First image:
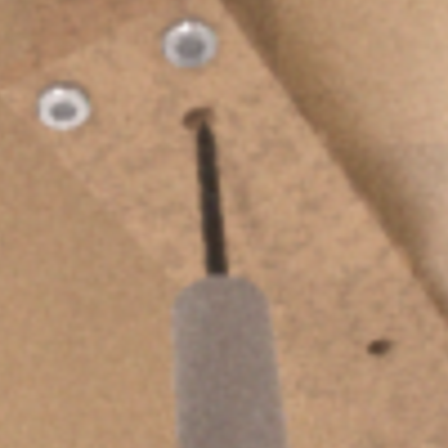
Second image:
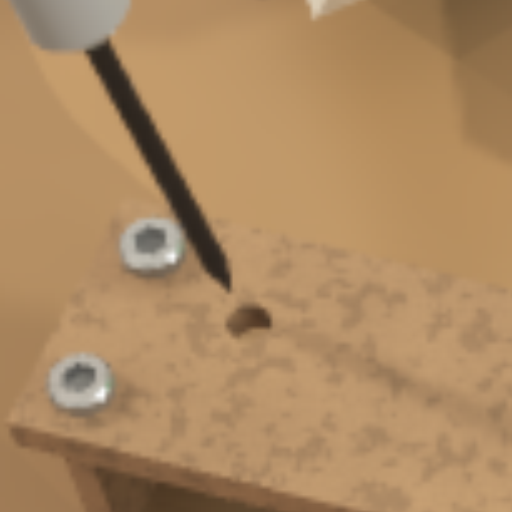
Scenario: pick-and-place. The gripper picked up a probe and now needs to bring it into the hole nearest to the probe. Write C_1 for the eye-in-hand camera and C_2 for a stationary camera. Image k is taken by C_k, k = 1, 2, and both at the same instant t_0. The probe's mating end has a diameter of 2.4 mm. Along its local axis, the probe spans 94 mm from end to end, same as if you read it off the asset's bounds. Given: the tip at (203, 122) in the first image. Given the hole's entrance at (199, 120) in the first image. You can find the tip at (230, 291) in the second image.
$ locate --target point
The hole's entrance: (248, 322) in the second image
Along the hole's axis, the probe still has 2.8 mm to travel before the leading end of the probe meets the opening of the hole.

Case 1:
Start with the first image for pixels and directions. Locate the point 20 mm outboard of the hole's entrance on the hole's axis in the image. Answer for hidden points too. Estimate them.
(218, 244)
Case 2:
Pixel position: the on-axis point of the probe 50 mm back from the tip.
(229, 410)
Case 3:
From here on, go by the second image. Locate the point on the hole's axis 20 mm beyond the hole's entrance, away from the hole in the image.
(207, 192)
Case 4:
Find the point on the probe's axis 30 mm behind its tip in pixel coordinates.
(106, 64)
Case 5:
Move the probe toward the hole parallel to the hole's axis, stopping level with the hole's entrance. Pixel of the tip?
(236, 308)
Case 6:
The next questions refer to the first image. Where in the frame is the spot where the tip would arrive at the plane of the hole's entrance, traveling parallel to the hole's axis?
(201, 106)
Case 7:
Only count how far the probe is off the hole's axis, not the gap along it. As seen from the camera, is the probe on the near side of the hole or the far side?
near
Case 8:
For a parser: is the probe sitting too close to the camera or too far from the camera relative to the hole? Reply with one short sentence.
It is too close to the camera.
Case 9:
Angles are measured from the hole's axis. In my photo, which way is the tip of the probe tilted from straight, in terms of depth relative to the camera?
Away from the camera
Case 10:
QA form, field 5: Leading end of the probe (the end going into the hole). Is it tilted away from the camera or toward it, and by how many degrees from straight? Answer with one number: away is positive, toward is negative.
13°
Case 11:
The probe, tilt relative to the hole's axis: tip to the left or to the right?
right
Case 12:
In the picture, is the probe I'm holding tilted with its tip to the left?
No
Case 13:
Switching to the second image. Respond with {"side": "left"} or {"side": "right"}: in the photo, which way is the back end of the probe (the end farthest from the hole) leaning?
{"side": "left"}
